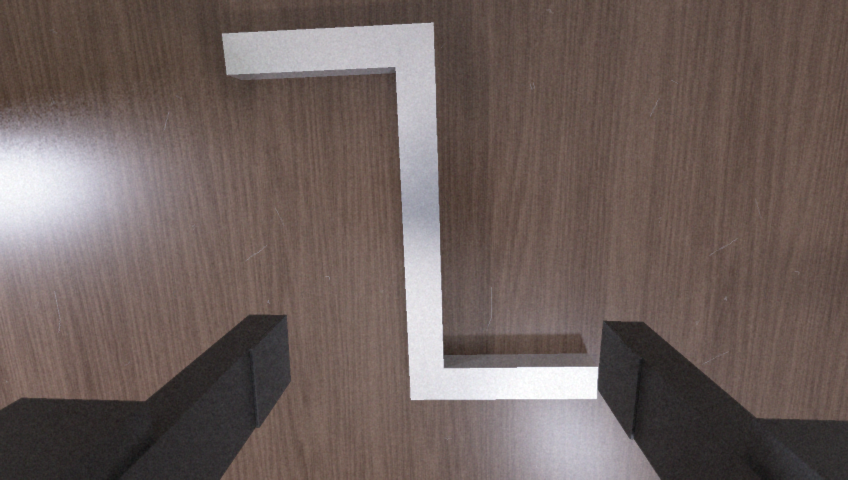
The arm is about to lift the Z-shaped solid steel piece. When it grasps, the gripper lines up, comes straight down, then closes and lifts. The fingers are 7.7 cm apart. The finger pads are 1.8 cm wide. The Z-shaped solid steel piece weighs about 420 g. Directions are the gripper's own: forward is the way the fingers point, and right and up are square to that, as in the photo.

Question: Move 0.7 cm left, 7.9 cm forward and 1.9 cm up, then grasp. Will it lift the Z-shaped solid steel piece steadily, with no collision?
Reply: Yes

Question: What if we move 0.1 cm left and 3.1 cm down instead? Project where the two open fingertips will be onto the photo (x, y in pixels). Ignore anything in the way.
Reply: (290, 455) and (584, 464)

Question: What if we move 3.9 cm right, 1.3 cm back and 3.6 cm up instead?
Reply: (444, 216) and (839, 219)

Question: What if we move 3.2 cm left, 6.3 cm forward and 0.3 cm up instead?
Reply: (265, 269) and (460, 272)

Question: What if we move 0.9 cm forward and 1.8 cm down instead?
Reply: (303, 393) and (583, 400)

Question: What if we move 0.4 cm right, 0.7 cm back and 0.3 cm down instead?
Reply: (295, 373) and (625, 381)

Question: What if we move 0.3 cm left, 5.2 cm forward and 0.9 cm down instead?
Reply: (330, 308) and (537, 312)

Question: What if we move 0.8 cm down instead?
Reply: (291, 375) and (597, 383)
